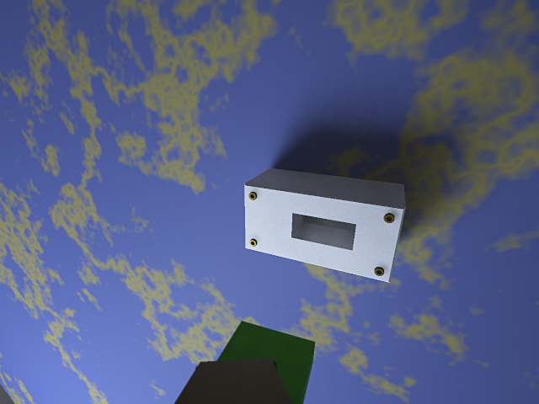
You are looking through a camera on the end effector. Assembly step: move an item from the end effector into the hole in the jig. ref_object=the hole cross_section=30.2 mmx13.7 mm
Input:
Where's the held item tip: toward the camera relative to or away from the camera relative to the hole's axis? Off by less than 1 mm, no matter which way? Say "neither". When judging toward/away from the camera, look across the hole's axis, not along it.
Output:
away
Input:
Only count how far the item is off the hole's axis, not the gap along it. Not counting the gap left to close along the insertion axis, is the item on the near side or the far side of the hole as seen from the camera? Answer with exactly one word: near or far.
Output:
far
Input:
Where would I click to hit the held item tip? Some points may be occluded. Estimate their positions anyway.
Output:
[276, 339]
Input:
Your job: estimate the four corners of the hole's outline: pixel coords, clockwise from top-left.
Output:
[292, 212], [356, 224], [352, 250], [291, 237]
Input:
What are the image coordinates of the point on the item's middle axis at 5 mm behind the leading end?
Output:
[271, 351]
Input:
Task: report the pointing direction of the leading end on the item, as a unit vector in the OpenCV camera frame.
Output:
[0.33, -0.28, 0.90]
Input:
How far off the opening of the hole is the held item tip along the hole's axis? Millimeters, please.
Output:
57.7 mm
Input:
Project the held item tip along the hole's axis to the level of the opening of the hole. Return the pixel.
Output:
[319, 250]
